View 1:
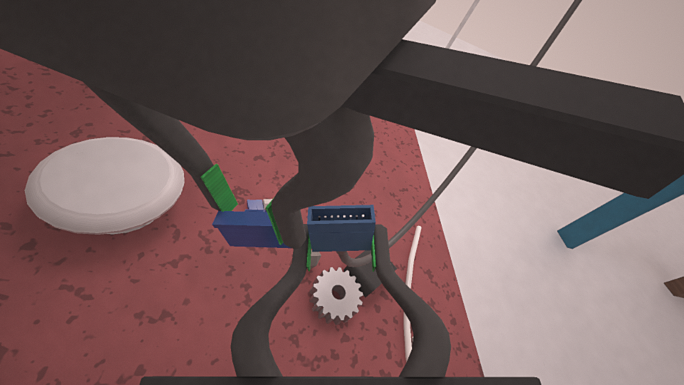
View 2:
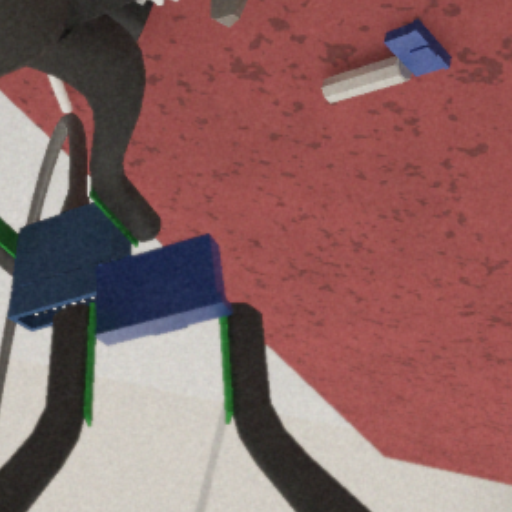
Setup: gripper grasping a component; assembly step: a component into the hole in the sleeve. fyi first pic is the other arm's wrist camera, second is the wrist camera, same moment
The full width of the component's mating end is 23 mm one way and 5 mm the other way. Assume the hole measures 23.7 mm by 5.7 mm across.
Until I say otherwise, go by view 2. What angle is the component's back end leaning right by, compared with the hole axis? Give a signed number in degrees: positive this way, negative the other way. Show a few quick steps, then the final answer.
Leading end at [156, 254]
10 mm back along its center line: [160, 303]
If it were straight, that would be at [156, 302]
The difference has a component of 3.6 px right
At about 5.59 px/mm, that's 3.6 / 5.59 = 0.6 mm
Its back end leans asin(0.6 / 10) = 3° that way, so its leading end points left
Answer: 3
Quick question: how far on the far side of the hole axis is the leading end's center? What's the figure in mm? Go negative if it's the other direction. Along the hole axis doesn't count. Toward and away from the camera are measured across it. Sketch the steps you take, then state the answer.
View 2: leading end at [156, 254], hole at [68, 311]
View 1: leading end at [263, 241], hole at [341, 214]
Let g be the gap along the axis, d the offset away from view 2's camera, and s the offset to the right in view 2
s ≈ 17.1 mm
In view 2 it looks -11.4 mm out along the axis: 0.89 g + 0.45 d - 0.03 s = -11.4
In view 1 it looks -28.4 mm across the axis (right is positive): 0.54 d - 0.84 s = -28.4
Solving: g = 0.9 mm, d = -26.0 mm
Answer: -26.0
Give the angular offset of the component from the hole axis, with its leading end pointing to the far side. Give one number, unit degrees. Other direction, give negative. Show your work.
If it were straight, the component would be seen about 58° from end-on
It's seen about 60° from end-on
Its back end leans 60 - 58 = 2° to the far side, so its leading end points to the near side
Answer: -2
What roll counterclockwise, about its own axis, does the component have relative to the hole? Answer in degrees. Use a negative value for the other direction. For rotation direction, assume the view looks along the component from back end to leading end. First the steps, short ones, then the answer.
Across its leading end, its midline runs from [102, 270] to [214, 238]
Matched to the hole, that would run from [105, 272] to [211, 235]
So it's rolled about 5° clockwise
Answer: -5
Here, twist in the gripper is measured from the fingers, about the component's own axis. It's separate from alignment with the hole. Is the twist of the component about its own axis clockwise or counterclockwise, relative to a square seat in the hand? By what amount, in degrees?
24° counterclockwise
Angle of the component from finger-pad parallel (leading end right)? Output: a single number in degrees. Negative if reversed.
-3
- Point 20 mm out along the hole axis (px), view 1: [341, 180]
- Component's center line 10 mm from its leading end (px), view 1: [255, 226]
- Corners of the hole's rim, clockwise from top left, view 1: [311, 209], [370, 207], [371, 219], [310, 221]
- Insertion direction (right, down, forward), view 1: [0.00, 0.63, 0.78]
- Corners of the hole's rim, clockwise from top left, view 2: [16, 318], [107, 292], [121, 303], [32, 328]
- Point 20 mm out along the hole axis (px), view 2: [60, 402]
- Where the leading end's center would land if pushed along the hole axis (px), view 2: [156, 251]
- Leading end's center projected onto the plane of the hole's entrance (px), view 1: [263, 242]
